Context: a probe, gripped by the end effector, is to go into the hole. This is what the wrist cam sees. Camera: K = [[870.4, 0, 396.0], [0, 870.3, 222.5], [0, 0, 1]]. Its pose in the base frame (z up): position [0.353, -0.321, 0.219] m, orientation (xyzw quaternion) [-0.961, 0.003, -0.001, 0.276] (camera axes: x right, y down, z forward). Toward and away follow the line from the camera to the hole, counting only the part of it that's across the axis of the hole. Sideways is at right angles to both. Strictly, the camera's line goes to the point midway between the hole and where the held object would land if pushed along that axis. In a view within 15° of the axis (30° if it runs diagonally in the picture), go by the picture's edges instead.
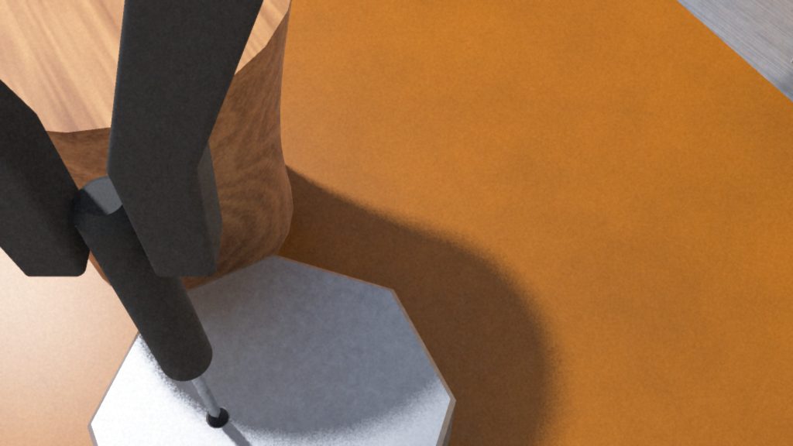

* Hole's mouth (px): (218, 417)
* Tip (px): (217, 416)
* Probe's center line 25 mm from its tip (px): (195, 375)
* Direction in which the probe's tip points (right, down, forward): [0.00, 0.52, 0.85]
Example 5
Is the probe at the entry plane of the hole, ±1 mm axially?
Yes
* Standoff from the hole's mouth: 0.2 mm
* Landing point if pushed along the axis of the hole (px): (217, 417)
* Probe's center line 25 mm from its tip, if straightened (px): (196, 374)
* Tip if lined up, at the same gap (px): (217, 416)
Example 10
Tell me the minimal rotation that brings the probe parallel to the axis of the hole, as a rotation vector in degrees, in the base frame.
[0, 0, 0]
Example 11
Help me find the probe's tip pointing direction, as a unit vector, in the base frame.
[0.00, 0.01, -1.00]
